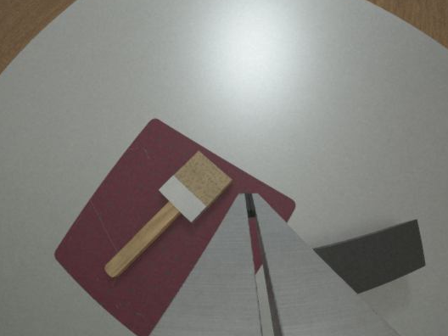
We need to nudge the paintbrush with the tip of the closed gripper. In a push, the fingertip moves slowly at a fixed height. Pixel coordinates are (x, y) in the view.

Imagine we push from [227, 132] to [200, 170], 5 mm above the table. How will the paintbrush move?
It slides along with almost no turn.
